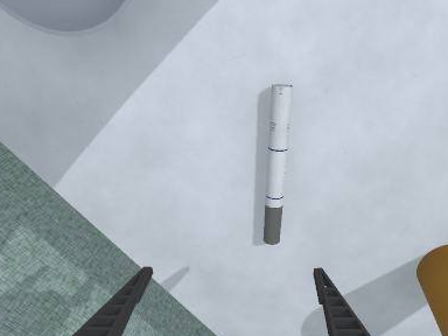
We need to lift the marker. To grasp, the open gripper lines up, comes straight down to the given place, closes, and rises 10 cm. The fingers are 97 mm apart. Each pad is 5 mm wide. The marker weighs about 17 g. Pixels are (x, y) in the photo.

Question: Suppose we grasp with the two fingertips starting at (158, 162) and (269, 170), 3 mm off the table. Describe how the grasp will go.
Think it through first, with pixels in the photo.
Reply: Way in: a finger hits the marker at (275, 173).
Answer: A finger hits the marker on the way in.
